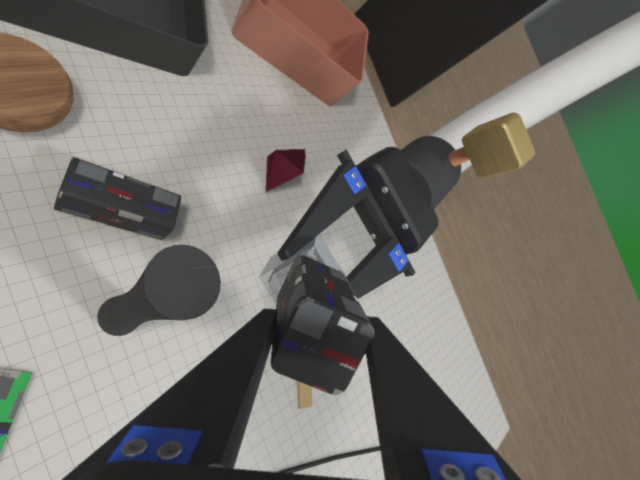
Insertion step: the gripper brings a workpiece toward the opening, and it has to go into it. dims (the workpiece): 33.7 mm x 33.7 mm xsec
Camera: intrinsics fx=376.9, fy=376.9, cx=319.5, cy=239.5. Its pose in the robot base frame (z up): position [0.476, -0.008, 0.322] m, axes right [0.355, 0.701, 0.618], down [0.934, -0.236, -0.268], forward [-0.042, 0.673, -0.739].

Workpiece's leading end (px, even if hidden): (311, 288)
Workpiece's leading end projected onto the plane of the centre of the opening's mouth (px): (312, 282)
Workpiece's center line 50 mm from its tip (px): (317, 320)
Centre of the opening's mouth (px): (303, 288)

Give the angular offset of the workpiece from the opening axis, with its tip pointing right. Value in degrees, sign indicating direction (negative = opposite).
-6

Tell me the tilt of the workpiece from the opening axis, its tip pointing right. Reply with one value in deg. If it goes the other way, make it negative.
-6

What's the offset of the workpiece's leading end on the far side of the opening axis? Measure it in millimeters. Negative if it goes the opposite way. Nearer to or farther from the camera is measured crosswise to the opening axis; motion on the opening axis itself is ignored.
-5.4
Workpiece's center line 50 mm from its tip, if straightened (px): (305, 325)
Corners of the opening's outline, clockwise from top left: (264, 279), (312, 252), (341, 298), (293, 323)

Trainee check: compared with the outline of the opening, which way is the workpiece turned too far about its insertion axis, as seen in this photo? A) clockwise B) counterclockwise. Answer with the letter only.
B

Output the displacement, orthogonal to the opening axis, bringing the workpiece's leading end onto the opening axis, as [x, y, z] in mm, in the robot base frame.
[1.7, -4.4, -5.8]
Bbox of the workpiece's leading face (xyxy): [276, 254, 346, 321]
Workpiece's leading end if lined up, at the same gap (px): (301, 295)

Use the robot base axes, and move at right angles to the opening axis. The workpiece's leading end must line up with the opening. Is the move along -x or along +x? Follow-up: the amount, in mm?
+x, 1.7 mm

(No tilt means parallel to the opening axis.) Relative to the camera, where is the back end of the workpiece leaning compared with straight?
Toward the camera

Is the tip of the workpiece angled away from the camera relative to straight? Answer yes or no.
yes
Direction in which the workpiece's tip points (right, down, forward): [-0.08, -0.18, 0.98]

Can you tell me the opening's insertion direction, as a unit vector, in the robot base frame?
[-0.24, 0.73, -0.64]

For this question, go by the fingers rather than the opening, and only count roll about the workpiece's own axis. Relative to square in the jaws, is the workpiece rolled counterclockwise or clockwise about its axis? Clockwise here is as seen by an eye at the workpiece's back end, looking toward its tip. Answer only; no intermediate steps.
Clockwise

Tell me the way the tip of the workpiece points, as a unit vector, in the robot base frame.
[-0.23, 0.65, -0.73]
